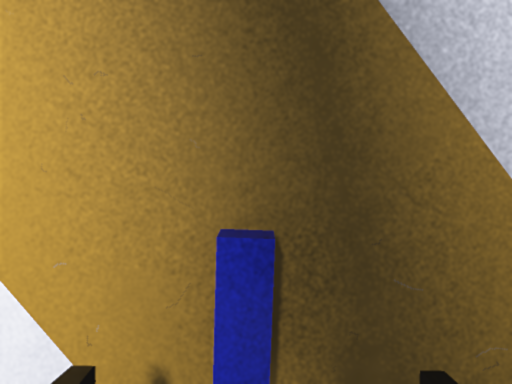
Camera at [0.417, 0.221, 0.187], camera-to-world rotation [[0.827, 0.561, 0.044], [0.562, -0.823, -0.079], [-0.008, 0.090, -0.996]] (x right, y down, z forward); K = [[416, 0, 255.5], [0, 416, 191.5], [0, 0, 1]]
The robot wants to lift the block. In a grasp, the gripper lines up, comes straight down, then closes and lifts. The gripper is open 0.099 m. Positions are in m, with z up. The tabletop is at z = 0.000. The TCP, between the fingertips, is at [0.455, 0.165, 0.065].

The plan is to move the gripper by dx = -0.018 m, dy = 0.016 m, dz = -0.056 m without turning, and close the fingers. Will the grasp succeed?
Yes.
